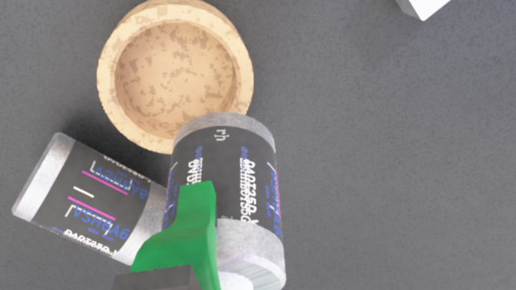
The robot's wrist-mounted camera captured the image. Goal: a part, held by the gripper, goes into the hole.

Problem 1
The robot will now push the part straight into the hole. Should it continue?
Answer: No. Tilt the part's rear end 7 degrees right and 18 degrees toward the camera, pivoting on its leading end. Move the part 20.6 mm left and 28.2 mm toward the camera. Then push it straight in.
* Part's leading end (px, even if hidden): (223,146)
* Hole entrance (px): (176,87)
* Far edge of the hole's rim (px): (182,141)
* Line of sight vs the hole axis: 21 degrees
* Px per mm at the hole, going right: 2.1
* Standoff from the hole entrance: 10.3 mm
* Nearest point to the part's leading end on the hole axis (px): (175,96)
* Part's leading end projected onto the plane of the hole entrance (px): (221,136)
